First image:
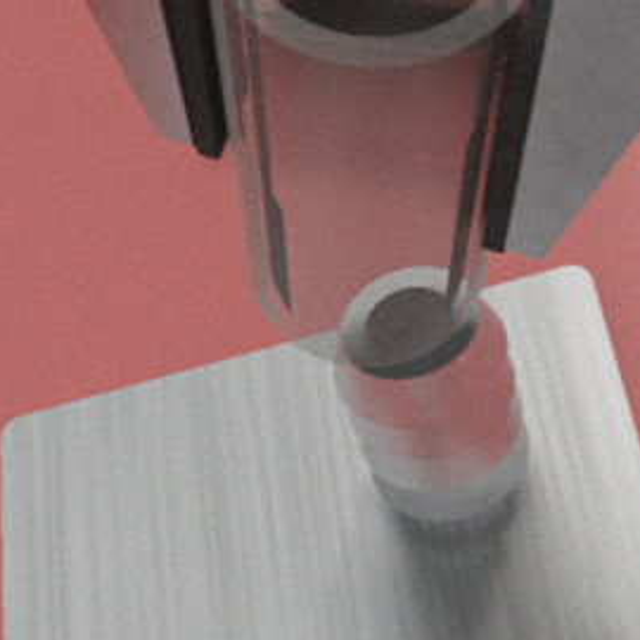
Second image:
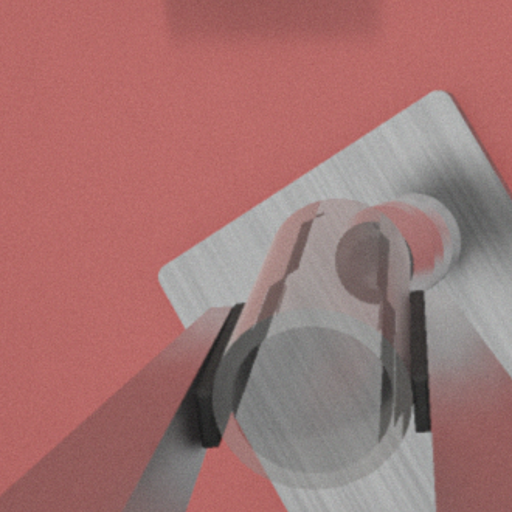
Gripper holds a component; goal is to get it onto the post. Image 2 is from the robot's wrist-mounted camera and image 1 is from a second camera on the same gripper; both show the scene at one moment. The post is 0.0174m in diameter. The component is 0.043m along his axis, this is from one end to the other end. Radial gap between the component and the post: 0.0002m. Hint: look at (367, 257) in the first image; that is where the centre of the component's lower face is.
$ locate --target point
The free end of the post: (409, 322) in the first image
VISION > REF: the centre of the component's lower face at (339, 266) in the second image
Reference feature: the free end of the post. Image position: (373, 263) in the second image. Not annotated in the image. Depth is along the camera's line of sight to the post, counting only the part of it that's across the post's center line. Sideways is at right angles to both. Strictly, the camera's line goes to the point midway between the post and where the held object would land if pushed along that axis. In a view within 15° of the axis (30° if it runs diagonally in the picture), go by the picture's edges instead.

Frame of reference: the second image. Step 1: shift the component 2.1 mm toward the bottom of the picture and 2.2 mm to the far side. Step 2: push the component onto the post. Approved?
No. That move goes the wrong way. Swing the component's rear end 16° toward the top of the picture and 13° to the far side, pivoting on its leading end. Shift the component 2.1 mm toward the bottom of the picture and 2.2 mm to the near side. Then slide it straight on.

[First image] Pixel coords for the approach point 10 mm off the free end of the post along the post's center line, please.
(386, 247)

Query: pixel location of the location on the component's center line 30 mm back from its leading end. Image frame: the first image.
(373, 44)

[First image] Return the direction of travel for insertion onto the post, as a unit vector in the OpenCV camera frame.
[0.24, 0.44, 0.86]

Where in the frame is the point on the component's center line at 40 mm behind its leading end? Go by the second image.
(315, 389)

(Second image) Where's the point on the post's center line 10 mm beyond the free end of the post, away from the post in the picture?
(350, 276)

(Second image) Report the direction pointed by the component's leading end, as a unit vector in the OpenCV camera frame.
[-0.03, -0.25, 0.97]

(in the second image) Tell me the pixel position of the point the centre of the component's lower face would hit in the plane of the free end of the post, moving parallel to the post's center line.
(356, 257)

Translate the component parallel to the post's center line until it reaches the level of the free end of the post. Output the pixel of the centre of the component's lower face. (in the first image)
(384, 310)

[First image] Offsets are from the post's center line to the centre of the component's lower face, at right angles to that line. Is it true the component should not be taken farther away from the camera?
Yes

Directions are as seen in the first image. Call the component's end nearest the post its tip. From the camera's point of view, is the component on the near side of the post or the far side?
The far side.

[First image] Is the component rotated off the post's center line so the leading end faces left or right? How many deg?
Left, 10°

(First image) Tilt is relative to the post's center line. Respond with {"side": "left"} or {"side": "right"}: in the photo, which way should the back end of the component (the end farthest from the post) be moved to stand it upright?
{"side": "left"}

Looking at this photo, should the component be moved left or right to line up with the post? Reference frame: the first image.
It should be moved right.

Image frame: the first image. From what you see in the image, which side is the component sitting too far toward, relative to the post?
The left
